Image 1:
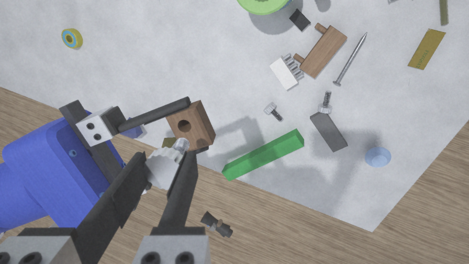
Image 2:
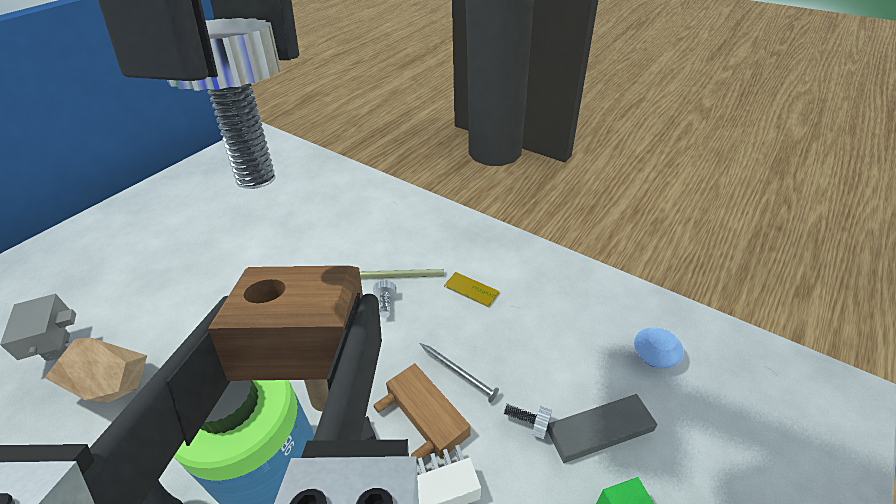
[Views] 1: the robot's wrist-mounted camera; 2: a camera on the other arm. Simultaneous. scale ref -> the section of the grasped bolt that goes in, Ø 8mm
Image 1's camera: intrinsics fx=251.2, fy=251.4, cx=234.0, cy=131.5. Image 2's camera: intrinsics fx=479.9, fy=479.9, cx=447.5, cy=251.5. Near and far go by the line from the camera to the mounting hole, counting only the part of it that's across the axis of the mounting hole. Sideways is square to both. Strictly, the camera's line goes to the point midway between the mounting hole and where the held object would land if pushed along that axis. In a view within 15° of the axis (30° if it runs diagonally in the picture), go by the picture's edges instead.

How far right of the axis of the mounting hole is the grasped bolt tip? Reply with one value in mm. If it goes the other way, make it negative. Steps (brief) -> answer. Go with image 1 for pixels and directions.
Leading end at (183, 143), mounting hole at (184, 126)
Gap along the axis ≈ 24.4 mm
Pushed straight in, it lands at (192, 126)
Its miss has a component of 7.3 px right
Scale that way ≈ 1.56 px/mm
Offset = 7.3 / 1.56 = 4.7 mm
Answer: 4.7
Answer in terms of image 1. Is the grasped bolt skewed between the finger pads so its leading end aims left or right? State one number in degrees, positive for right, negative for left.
6
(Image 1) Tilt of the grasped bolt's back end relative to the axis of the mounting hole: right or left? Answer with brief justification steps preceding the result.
Leading end at (183, 143)
20 mm back along its center line: (170, 162)
If it were straight, that would be at (172, 162)
The difference has a component of 1.9 px left
At about 2.07 px/mm, that's 1.9 / 2.07 = 0.9 mm
Its back end leans asin(0.9 / 20) = 3° that way, so its leading end points right
Answer: left
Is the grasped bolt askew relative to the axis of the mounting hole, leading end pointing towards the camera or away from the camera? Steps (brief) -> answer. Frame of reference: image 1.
Leading end at (183, 143)
20 mm back along its center line: (170, 162)
If it were straight, that would be at (172, 162)
The difference has a component of 1.4 px away from the camera
At about 1.7 px/mm, that's 1.4 / 1.7 = 0.8 mm
Its back end leans asin(0.8 / 20) = 2° that way, so its leading end points towards the camera
Answer: towards
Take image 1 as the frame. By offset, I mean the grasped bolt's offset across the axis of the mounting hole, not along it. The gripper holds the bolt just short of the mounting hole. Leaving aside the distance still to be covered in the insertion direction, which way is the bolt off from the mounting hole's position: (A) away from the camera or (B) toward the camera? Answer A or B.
B
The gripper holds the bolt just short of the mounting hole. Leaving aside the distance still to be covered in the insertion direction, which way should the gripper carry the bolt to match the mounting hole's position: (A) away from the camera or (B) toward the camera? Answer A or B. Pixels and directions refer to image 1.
A
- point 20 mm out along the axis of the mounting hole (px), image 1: (175, 139)
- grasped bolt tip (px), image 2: (256, 180)
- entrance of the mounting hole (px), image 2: (264, 290)
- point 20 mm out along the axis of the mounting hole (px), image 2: (243, 211)
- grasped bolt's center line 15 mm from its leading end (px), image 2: (235, 109)
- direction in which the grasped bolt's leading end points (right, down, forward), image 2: [0.03, 0.81, 0.58]
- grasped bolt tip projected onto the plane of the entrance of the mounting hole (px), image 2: (280, 277)
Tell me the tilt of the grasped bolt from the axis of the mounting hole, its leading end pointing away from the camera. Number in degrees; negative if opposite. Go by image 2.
3
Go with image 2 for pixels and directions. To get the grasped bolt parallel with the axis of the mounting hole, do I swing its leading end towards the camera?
yes
